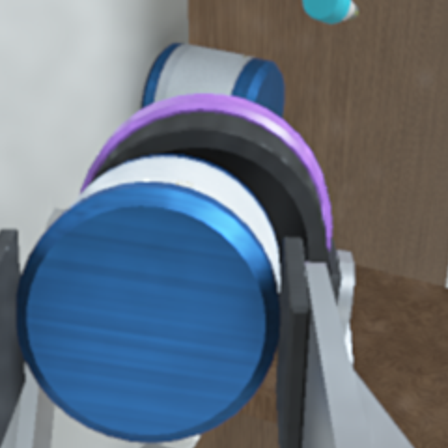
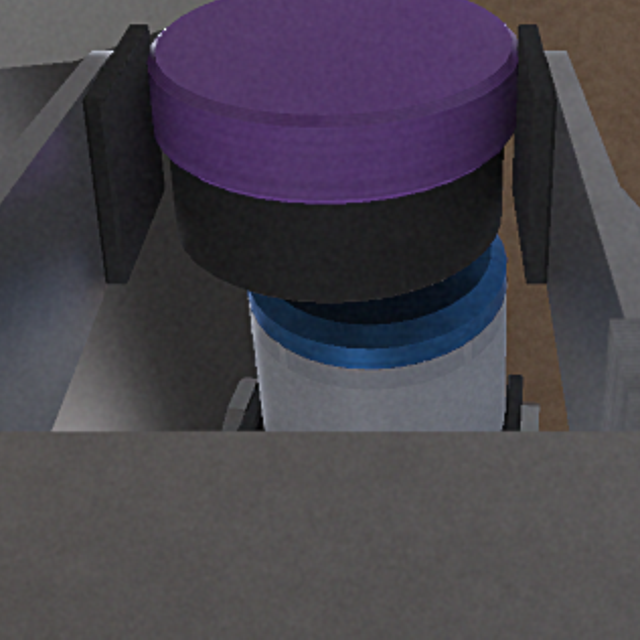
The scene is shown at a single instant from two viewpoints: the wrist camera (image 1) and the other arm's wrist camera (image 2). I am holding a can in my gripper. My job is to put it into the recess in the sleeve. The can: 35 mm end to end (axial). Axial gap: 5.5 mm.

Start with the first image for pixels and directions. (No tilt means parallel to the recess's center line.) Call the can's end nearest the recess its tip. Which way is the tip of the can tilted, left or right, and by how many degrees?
Right, 2 degrees
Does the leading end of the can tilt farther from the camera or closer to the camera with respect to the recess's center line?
farther
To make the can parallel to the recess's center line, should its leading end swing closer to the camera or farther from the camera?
closer
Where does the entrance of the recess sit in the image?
(199, 254)
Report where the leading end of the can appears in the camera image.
(169, 261)
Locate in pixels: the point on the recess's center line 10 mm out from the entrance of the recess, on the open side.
(196, 274)
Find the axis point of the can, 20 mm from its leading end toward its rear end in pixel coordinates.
(157, 293)
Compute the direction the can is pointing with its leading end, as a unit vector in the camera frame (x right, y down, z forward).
[0.02, -0.24, 0.97]
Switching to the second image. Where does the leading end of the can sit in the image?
(376, 248)
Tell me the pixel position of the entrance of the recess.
(340, 211)
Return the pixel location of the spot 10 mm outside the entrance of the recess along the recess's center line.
(342, 277)
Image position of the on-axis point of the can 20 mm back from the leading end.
(382, 364)
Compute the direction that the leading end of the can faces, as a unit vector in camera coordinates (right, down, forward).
[-0.02, -0.87, -0.49]
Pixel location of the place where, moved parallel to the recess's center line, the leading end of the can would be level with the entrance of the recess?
(375, 212)
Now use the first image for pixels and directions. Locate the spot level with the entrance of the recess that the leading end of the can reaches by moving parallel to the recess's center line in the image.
(172, 251)
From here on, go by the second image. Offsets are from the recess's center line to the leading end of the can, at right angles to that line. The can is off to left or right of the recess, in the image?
Right
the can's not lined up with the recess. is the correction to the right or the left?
to the left
